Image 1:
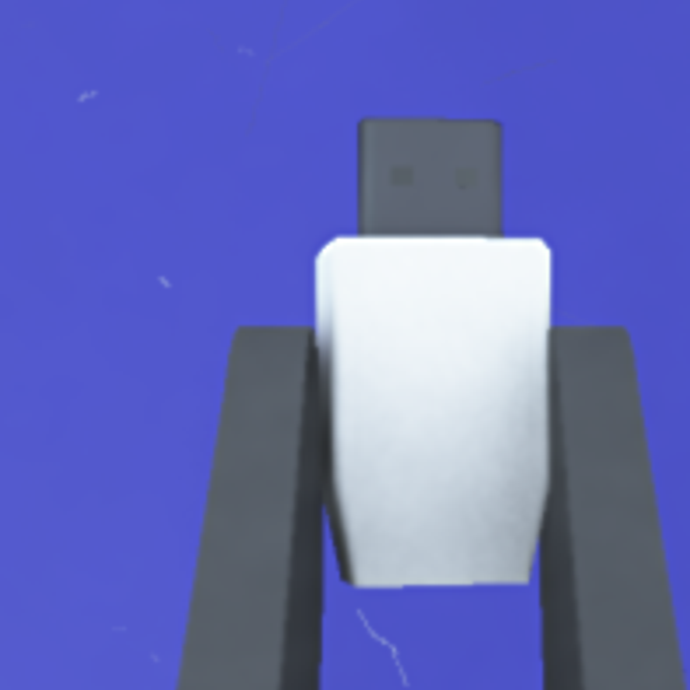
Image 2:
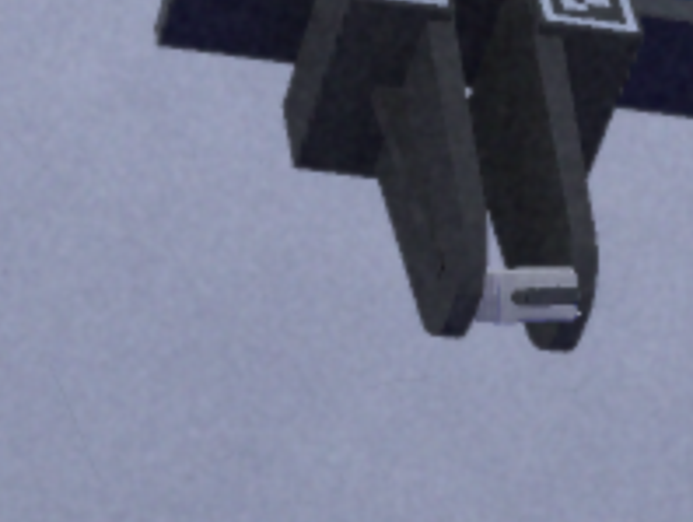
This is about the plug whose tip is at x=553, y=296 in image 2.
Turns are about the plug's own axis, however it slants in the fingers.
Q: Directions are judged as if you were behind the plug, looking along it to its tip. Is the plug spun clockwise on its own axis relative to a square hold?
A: Yes
